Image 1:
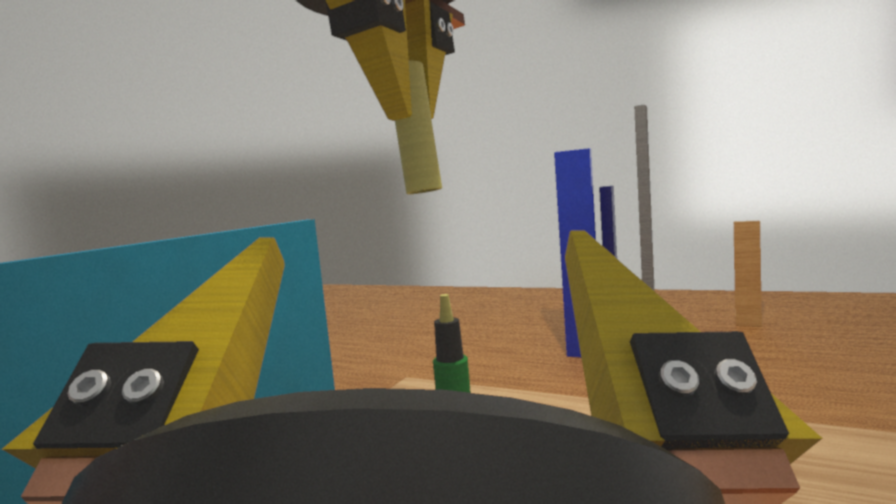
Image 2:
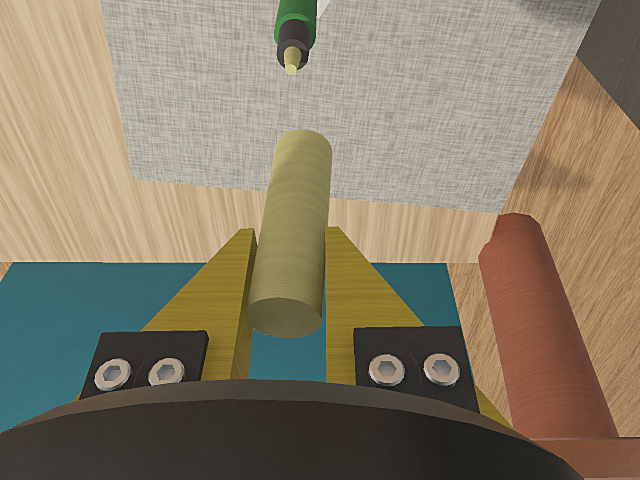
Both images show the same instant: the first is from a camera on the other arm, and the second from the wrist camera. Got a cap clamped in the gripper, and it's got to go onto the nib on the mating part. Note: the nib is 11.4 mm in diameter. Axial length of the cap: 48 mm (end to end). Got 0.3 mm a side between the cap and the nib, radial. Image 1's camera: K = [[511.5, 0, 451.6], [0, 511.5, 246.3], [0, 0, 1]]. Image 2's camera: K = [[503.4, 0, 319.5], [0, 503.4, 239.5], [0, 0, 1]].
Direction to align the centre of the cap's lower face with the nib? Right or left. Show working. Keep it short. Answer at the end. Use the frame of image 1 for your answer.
Leading end at (424,191), nib at (444,295)
Gap along the axis ≈ 42.0 mm
Pushed straight on, it lands at (434,298)
Its miss has a component of 10.1 px left
Scale that way ≈ 2.51 px/mm
Offset = 10.1 / 2.51 = 4.0 mm
So: right
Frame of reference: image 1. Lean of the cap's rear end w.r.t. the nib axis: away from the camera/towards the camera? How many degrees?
away, 6°
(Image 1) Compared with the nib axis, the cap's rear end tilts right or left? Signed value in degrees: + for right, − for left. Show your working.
Leading end at (424,191)
20 mm back along its center line: (416,139)
If it were straight, that would be at (419,138)
The difference has a component of 3.5 px left
At about 2.62 px/mm, that's 3.5 / 2.62 = 1.3 mm
Its rear end leans asin(1.3 / 20) = 4° that way, so its leading end points right
So: -4
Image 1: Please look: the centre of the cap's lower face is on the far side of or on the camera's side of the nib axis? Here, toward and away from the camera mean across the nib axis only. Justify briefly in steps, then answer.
Image 1: leading end at (424,191), nib at (444,295)
Image 2: leading end at (303,151), nib at (291,69)
Let g be the gap along the axis, d the offset away from image 1's camera, and s the offset to the right in image 1
s ≈ -4.0 mm
In image 1 it looks 40.3 mm out along the axis: 0.98 g + 0.21 d = 40.3
In image 2 it looks 5.4 mm across the axis (right is positive): -0.78 d - 0.62 s = 5.4
Solving: g = 41.9 mm, d = -3.7 mm
So: camera's side
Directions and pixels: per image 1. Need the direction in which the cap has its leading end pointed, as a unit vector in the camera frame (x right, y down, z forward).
[0.16, 0.99, 0.02]
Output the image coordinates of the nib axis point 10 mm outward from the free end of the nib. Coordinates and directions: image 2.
(289,85)
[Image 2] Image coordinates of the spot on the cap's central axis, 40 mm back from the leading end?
(287,284)
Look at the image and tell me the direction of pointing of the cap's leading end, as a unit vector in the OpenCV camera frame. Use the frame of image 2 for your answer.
[0.06, -0.76, 0.65]
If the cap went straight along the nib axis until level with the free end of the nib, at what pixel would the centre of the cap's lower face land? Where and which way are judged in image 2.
(308,74)
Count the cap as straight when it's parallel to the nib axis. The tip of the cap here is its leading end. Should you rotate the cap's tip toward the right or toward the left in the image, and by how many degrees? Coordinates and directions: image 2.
Toward the left, 2°
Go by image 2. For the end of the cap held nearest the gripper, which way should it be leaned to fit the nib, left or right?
right
